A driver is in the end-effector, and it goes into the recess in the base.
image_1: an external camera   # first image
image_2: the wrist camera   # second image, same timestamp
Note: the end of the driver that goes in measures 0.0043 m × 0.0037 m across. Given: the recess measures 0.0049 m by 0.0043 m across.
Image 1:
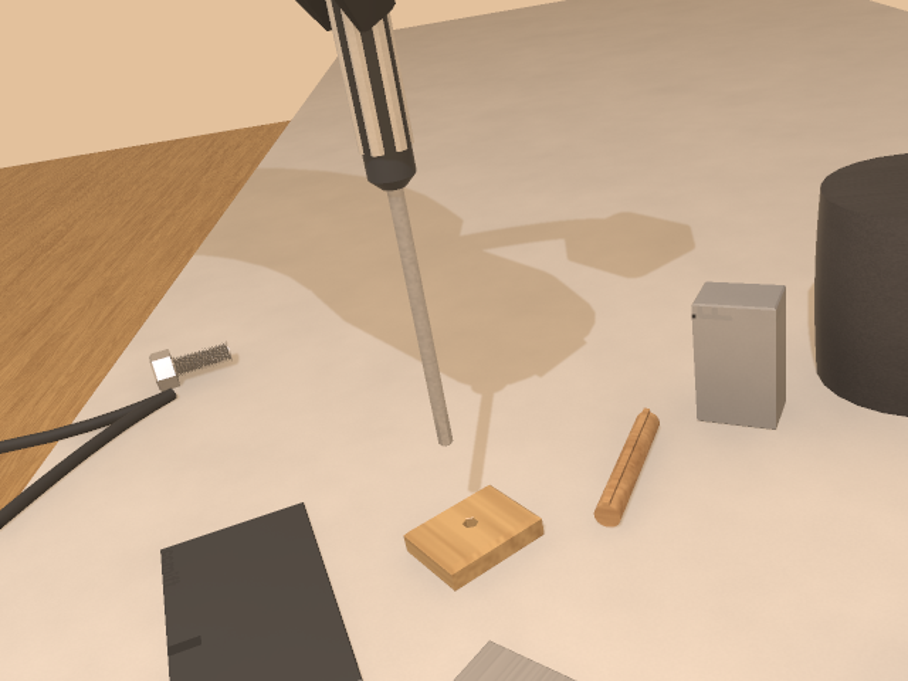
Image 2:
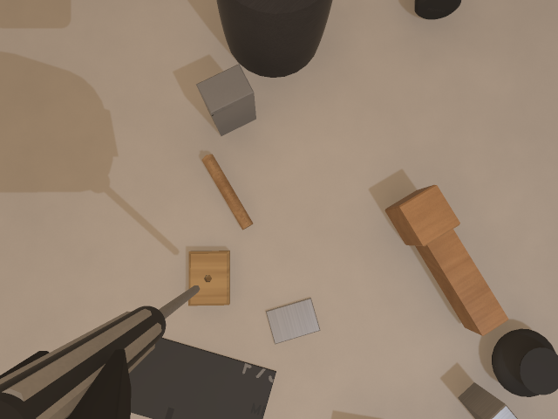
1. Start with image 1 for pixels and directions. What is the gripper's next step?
Move the driver 2.5 mm to the right. Then guide it straight in.
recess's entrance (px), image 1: (470, 522)
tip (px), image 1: (446, 442)
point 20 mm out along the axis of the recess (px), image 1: (459, 468)
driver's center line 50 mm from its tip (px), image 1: (414, 287)
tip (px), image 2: (196, 288)
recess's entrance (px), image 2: (207, 278)
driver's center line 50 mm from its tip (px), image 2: (172, 306)
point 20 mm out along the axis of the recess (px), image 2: (202, 282)
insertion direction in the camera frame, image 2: [-0.03, 0.08, 1.00]
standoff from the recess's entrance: 29.8 mm
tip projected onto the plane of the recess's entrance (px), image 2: (205, 281)
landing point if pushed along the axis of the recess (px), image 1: (462, 523)
